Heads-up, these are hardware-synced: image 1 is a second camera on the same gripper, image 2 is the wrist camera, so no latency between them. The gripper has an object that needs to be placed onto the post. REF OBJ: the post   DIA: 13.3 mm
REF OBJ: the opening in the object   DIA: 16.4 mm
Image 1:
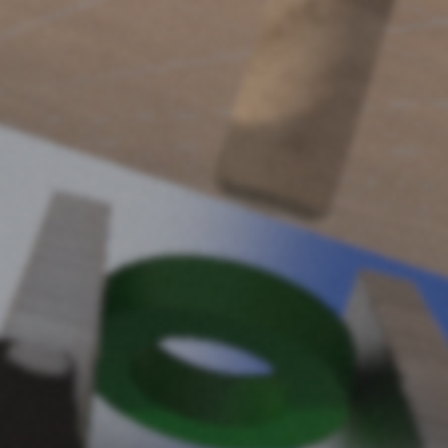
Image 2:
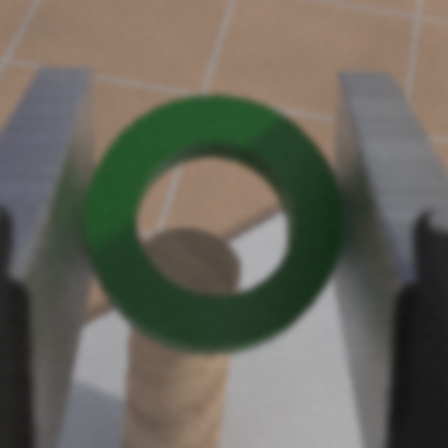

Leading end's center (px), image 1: [222, 330]
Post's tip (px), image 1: [267, 207]
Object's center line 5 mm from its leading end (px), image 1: [212, 373]
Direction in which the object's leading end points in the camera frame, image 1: [0.23, -0.73, 0.65]
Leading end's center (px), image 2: [211, 230]
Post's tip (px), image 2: [187, 259]
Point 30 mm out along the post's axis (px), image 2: [205, 62]
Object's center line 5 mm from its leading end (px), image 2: [215, 219]
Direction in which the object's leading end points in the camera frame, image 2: [-0.10, 0.31, 0.95]
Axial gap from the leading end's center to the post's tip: 13.8 mm
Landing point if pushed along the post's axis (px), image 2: [203, 315]
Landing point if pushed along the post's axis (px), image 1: [263, 200]
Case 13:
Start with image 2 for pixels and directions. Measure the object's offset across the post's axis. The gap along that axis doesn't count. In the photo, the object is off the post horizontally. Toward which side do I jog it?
The left side
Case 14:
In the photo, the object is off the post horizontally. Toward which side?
The right side
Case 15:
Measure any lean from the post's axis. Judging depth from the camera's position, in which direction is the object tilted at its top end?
Toward the camera's position
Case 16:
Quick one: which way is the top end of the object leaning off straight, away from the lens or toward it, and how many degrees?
Toward the lens, 32°
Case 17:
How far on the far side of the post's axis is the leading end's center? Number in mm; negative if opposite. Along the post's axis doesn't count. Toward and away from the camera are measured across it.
-8.7
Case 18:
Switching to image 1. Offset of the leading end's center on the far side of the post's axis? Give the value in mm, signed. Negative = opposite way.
-9.0
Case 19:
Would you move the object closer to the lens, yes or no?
No
